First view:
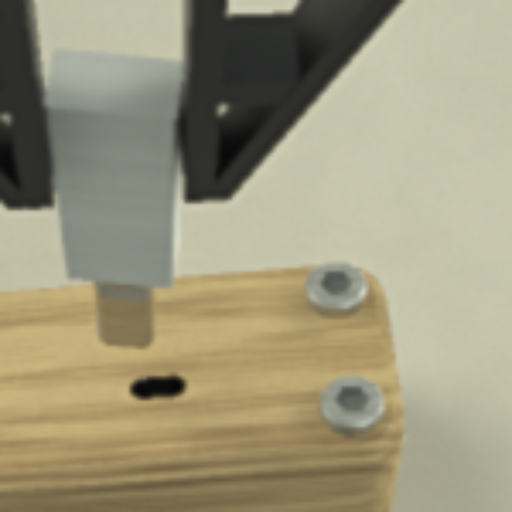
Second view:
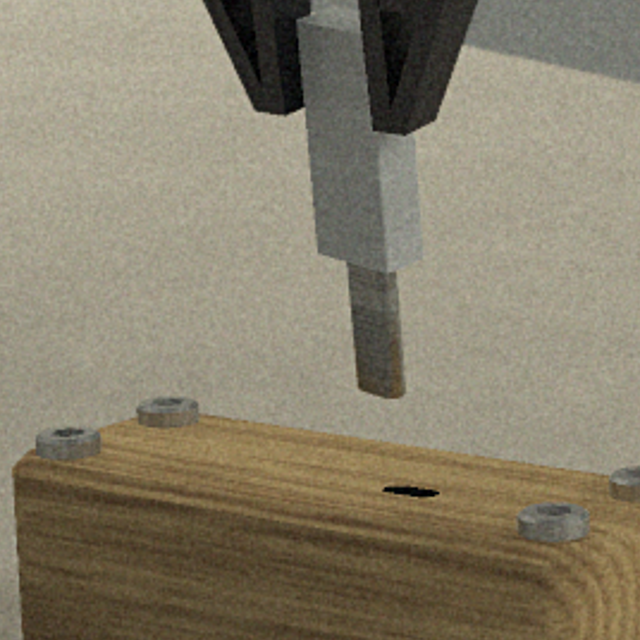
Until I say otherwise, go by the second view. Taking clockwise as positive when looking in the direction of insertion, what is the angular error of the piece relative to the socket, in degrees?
9°
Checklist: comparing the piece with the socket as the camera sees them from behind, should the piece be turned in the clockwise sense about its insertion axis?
No
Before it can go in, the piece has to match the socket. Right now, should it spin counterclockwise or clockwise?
counterclockwise
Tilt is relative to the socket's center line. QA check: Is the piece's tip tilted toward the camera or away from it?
The tip is tilted 10° away from the camera.
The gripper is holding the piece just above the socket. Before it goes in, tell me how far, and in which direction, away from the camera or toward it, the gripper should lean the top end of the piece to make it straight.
10 degrees, away from the camera
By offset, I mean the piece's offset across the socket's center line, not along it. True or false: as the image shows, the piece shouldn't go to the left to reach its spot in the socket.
True
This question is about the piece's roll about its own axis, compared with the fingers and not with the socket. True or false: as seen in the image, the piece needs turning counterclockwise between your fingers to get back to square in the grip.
True
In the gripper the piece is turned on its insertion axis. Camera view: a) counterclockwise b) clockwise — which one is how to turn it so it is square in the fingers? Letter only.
a
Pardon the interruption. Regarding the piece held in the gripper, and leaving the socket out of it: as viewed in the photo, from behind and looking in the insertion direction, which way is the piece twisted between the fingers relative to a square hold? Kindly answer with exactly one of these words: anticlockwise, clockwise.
clockwise
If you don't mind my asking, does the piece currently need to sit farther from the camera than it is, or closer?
closer
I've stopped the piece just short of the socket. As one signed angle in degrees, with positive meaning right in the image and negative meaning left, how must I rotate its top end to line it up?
3°
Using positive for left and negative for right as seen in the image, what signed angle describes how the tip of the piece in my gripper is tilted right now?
-3°
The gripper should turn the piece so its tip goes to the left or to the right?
So the tip goes to the left.
